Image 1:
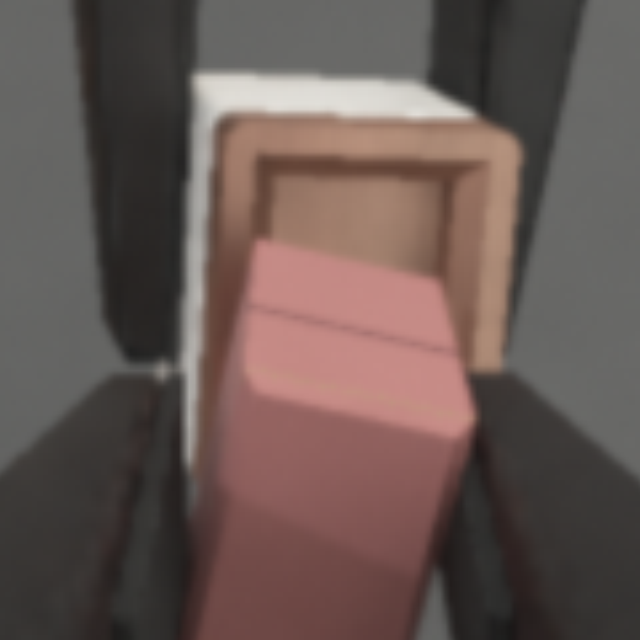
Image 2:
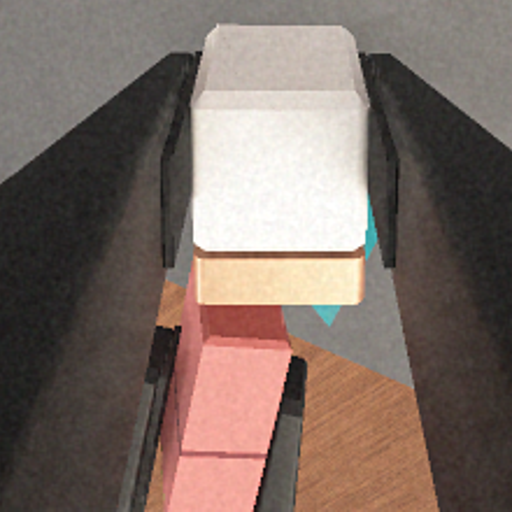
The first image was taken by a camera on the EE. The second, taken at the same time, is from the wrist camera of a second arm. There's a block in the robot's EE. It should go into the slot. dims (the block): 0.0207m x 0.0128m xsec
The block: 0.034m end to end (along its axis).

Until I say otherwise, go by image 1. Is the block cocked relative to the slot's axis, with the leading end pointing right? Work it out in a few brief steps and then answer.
Leading end at x=312, y=397
30 mm back along its center line: x=315, y=550
If it were straight, that would be at x=419, y=543
The difference has a component of 102.5 px left
At about 17.31 px/mm, that's 102.5 / 17.31 = 5.9 mm
Its tail end leans asin(5.9 / 30) = 11° that way, so its leading end points right
=> yes
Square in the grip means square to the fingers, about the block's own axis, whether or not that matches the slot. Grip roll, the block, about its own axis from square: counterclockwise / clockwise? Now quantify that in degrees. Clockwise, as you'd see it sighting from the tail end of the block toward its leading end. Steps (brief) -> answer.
Across its leading end, its midline runs from x=236, y=380 to x=389, y=414
Square in the fingers, that would run from x=234, y=398 to x=391, y=396
So it's rolled about 14° clockwise
=> clockwise, 14°
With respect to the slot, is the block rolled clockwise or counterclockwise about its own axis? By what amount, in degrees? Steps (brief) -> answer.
Across its leading end, its midline runs from x=236, y=380 to x=389, y=414
Matched to the slot, that would run from x=234, y=392 to x=391, y=402
So it's rolled about 9° clockwise
=> clockwise, 9°
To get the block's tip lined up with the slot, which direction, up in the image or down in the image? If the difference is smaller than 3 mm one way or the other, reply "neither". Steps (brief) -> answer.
Leading end at x=312, y=397, slot at x=361, y=326
Gap along the axis ≈ 10.6 mm
Pushed straight in, it lands at x=284, y=358
Its miss has a component of 27.3 px down in the image
Scale that way ≈ 12.93 px/mm
Offset = 27.3 / 12.93 = 2.1 mm
=> neither
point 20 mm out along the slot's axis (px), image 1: x=429, y=400
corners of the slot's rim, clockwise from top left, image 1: x=280, y=180, x=462, y=186, x=439, y=465, x=261, y=465
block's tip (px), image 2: x=240, y=297
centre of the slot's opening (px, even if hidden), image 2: x=279, y=242
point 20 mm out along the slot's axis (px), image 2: x=278, y=361
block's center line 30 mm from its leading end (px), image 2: x=205, y=456
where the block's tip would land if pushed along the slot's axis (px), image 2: x=240, y=233
